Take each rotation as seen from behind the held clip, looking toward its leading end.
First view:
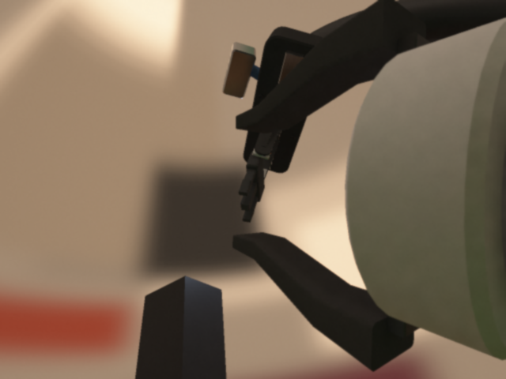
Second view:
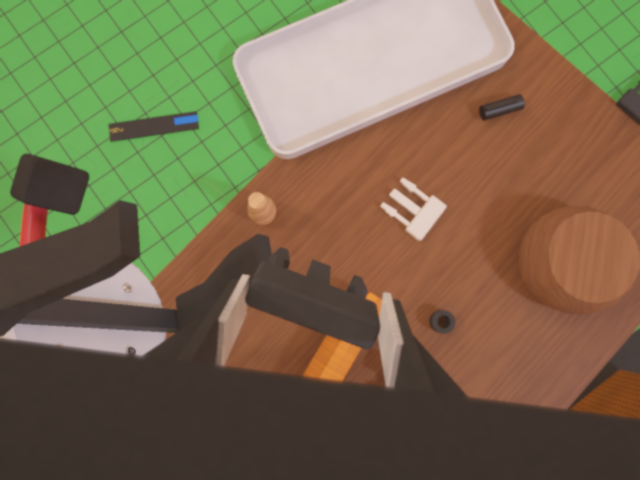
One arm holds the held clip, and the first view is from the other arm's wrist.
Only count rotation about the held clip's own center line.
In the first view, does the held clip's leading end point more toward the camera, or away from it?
Toward
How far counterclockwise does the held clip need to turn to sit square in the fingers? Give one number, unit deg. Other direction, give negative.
14
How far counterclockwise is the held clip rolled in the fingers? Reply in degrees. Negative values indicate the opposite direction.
-14
